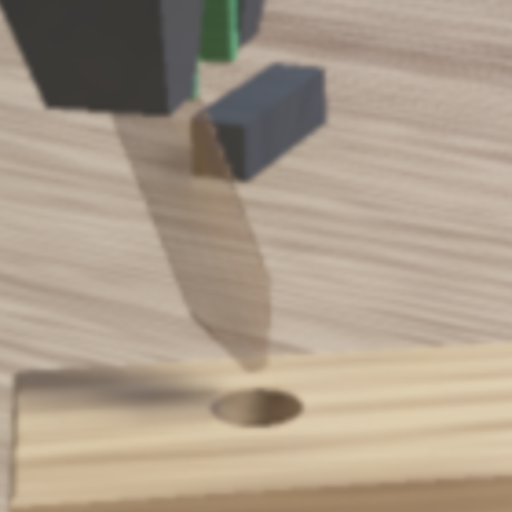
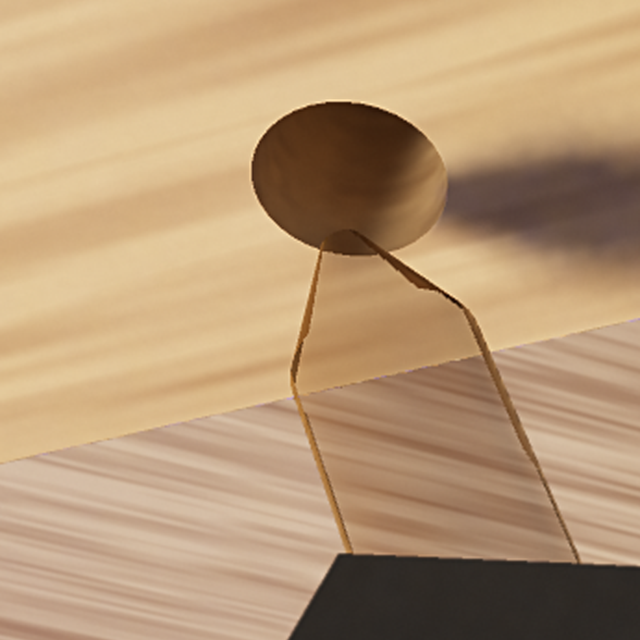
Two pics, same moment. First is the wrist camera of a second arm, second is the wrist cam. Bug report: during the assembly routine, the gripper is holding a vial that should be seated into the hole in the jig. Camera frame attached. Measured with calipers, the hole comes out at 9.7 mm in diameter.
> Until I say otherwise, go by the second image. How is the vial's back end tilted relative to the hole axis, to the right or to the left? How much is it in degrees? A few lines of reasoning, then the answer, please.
Tip at x=342, y=247
10 mm back along its center line: x=398, y=390
If it were straight, that would be at x=320, y=393
The difference has a component of 77.0 px to the right
At about 22.46 px/mm, that's 77.0 / 22.46 = 3.4 mm
Its back end leans asin(3.4 / 10) = 20° that way, so its tip points to the left
=> right, 20°

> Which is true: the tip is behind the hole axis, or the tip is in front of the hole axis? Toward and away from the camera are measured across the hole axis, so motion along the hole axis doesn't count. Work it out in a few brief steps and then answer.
The second image: tip at x=342, y=247, hole at x=350, y=181
The first image: tip at x=258, y=369, hole at x=257, y=407
Let g be the gap along the axis, d the offset away from the second image's camera, and s the offset to the right in the second image
s ≈ 0.1 mm
In the second image it looks 3.2 mm out along the axis: 0.63 g + 0.77 d = 3.2
In the first image it looks 4.0 mm out along the axis: 0.91 g + 0.38 d + 0.19 s = 4.0
Solving: g = 4.0 mm, d = 0.9 mm
=> behind
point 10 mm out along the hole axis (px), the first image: x=254, y=319
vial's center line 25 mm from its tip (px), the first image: x=170, y=143
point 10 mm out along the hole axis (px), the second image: x=328, y=318
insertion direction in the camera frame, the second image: [0.00, -0.72, 0.69]
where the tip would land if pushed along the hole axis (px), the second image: x=351, y=193
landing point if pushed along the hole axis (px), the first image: x=259, y=404

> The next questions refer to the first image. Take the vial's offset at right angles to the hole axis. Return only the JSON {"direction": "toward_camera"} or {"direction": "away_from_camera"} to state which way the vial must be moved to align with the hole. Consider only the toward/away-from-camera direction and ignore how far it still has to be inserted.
{"direction": "toward_camera"}
